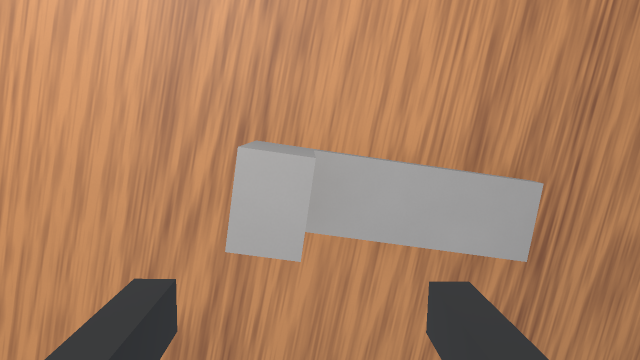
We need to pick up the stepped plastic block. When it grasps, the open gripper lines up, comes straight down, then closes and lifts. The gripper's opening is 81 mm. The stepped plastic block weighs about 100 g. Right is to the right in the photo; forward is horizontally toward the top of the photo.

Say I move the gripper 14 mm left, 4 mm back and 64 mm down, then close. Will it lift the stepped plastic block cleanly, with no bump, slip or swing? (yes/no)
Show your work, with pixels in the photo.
Open fingertips: [189, 256] and [360, 258]
Their height above the table: 18 mm
Way in: clear.
Between the pads: nothing. They close 2 mm to the side of it.
Answer: no

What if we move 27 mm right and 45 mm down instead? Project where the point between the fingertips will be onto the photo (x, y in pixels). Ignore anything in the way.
[366, 260]

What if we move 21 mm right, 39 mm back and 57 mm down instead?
[349, 332]

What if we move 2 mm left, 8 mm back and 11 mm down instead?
[298, 314]

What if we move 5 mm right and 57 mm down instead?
[316, 252]

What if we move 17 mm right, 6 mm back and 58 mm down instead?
[340, 264]

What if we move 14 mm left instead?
[259, 306]
